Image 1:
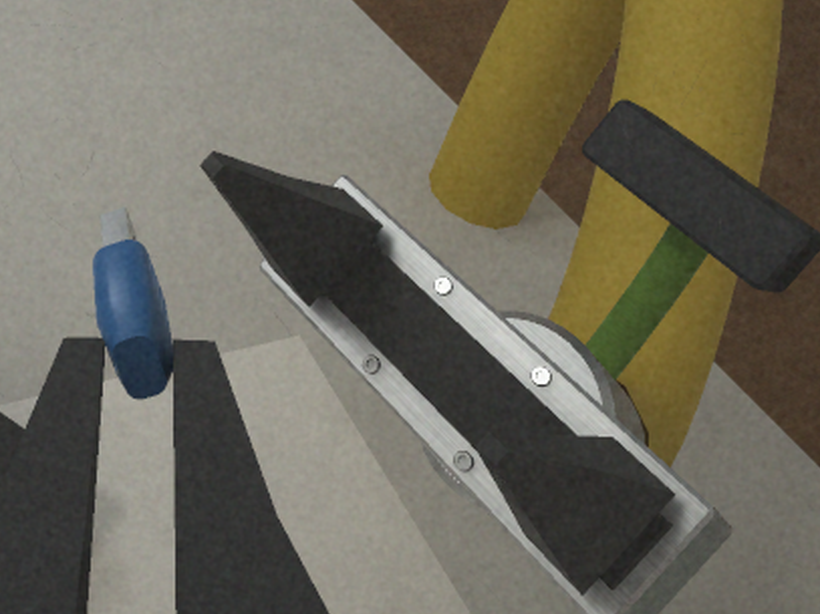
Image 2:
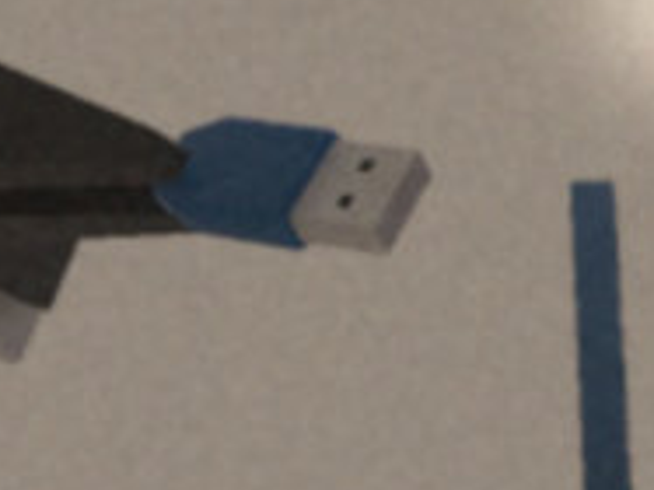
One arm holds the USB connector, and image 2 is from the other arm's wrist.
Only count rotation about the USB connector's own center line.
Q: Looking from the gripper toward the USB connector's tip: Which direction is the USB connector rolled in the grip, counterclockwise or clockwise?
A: Counterclockwise
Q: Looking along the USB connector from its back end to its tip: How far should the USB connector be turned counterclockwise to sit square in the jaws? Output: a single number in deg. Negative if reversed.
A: -19
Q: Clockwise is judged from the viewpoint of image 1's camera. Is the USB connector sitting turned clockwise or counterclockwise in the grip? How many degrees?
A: Counterclockwise, 19°
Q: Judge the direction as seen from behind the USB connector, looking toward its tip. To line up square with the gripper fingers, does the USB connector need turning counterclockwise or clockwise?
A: Clockwise
